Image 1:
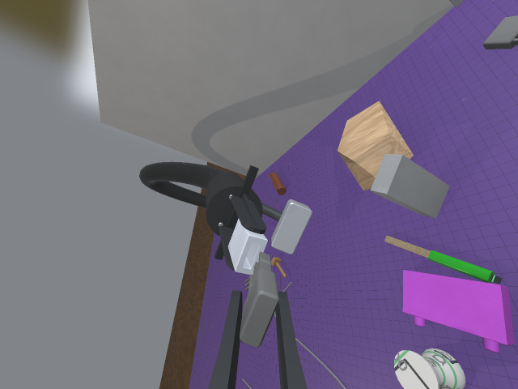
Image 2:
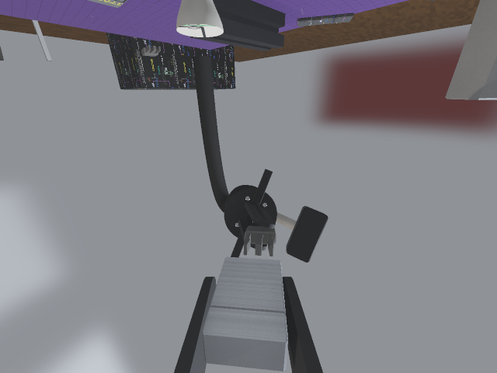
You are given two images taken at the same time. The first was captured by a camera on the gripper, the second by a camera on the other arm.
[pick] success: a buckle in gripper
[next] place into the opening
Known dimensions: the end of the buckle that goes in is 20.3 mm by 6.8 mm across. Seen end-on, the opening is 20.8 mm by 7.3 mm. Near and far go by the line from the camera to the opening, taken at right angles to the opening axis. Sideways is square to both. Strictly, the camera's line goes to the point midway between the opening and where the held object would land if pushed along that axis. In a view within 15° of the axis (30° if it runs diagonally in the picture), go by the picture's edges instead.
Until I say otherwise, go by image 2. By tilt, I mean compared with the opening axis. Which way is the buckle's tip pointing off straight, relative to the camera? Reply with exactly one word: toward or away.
toward
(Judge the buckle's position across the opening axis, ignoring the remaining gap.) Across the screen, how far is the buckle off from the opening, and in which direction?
2.3 mm to the right
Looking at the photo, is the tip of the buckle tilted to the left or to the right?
To the left.
